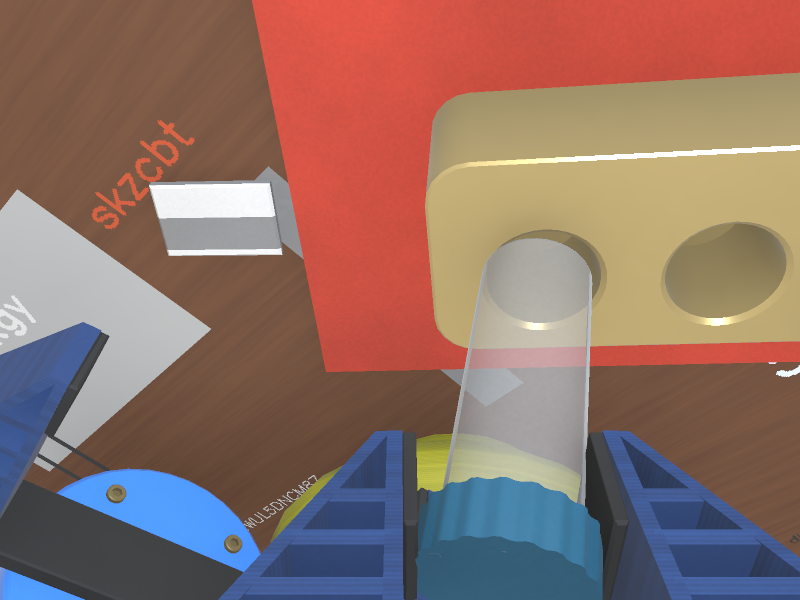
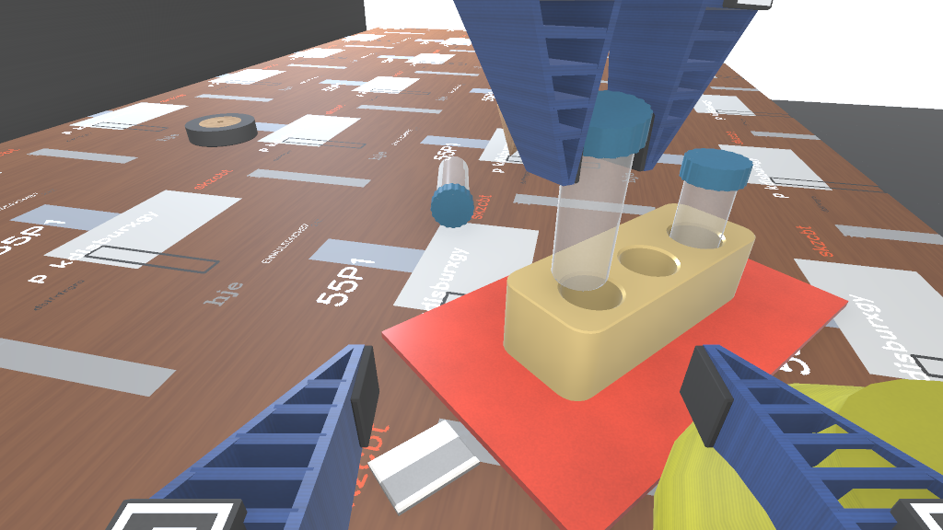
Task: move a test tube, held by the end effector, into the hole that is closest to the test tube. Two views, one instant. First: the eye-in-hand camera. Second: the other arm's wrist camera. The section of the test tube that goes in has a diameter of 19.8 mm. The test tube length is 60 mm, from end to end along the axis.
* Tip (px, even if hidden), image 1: (536, 277)
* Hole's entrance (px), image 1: (543, 282)
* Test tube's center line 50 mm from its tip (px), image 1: (510, 517)
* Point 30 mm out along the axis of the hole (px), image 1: (557, 391)
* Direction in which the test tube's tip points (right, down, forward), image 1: [0.19, -0.68, 0.71]
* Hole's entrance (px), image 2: (591, 289)
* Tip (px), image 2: (579, 273)
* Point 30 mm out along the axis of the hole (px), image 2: (604, 213)
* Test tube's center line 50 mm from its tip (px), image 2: (599, 143)
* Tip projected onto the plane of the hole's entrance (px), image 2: (577, 285)
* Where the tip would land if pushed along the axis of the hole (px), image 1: (534, 261)
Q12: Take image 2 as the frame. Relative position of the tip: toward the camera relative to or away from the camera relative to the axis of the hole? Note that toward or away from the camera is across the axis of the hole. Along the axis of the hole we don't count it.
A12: Away
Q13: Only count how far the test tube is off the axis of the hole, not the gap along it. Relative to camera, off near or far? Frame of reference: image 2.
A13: Far
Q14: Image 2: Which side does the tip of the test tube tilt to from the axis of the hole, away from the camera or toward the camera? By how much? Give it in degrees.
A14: Away, 10°
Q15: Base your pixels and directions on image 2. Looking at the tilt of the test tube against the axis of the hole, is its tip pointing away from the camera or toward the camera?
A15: Away
